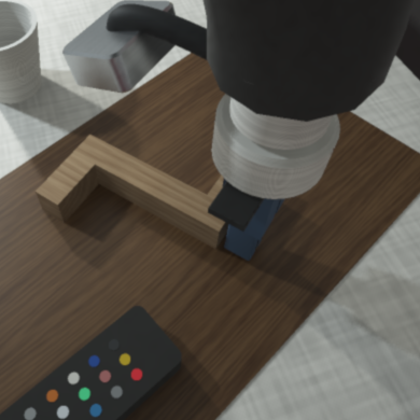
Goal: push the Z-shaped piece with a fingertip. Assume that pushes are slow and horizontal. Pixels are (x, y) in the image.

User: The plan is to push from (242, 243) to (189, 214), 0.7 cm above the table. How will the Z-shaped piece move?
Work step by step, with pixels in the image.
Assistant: In the image, it goes mostly left.
The center of mass is at (149, 188). Projected to the push's height, it's at (150, 193).
The push's line passes through the center of mass.
Pushing left, through the center of mass, slides it with almost no turn.
Answer: It slides along with almost no turn.
